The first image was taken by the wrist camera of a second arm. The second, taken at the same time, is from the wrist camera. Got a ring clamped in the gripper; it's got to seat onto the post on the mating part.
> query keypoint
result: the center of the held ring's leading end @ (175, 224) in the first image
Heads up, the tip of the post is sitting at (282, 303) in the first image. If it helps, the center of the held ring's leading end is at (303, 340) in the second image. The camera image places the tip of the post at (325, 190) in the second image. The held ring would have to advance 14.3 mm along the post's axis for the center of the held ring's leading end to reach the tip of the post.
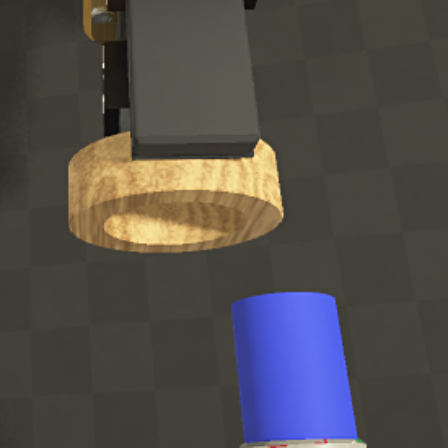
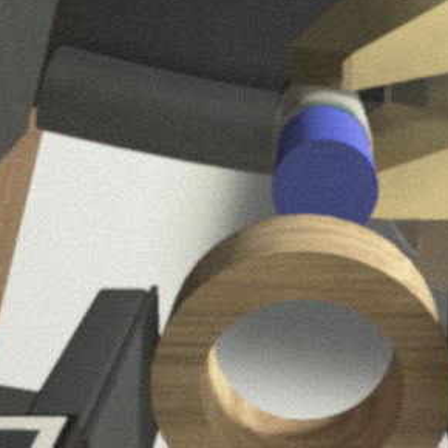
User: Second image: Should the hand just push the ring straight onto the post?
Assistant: Not yet. Shift the ring 3.6 mm right and 16.1 mm towards the camera. Then guide it straight on.
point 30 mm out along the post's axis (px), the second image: (332, 292)
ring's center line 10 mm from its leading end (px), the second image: (303, 388)
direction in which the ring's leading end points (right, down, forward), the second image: [-0.01, -0.20, 0.98]
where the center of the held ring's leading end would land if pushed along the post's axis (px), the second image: (304, 286)
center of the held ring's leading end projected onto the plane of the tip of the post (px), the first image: (180, 309)
